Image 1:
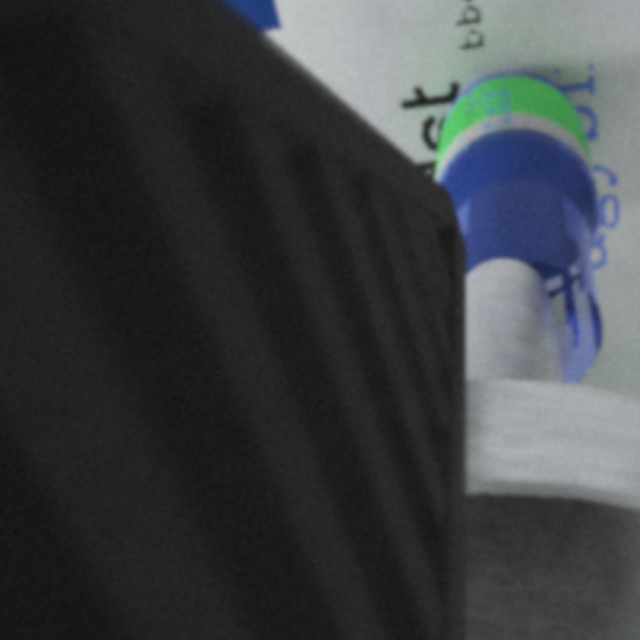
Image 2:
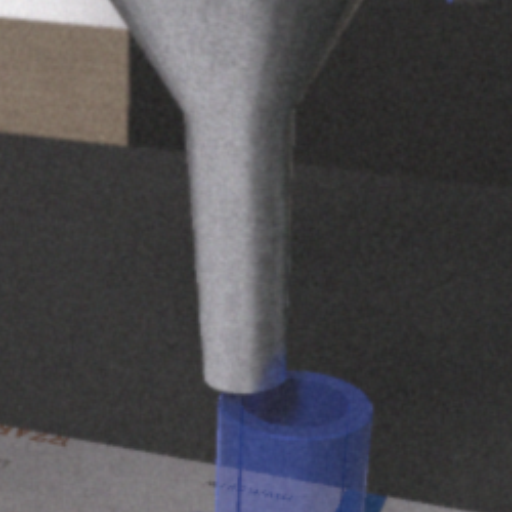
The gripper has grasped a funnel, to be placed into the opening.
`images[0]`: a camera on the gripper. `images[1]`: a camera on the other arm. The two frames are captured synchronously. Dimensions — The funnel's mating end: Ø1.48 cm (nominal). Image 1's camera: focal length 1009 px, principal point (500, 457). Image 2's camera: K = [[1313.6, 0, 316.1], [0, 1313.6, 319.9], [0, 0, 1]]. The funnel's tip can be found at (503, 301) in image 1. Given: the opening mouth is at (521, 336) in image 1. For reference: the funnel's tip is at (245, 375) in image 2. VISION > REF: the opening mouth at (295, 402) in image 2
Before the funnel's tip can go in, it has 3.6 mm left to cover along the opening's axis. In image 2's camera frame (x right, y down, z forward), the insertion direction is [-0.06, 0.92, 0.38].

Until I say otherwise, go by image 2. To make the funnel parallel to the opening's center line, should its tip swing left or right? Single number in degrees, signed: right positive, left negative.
-3

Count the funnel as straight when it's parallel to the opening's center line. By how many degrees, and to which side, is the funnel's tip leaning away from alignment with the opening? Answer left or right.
3 degrees, right

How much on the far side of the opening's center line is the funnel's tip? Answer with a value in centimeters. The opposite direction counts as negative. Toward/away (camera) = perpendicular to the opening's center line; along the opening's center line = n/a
0.05
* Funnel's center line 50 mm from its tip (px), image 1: (501, 533)
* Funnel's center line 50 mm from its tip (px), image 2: (237, 27)
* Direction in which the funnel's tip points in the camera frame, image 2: [0.00, 0.93, 0.37]
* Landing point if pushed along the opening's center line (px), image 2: (244, 397)
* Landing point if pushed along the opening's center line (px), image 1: (503, 289)

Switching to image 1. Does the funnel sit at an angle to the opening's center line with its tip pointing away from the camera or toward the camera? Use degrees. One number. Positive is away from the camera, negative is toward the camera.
4
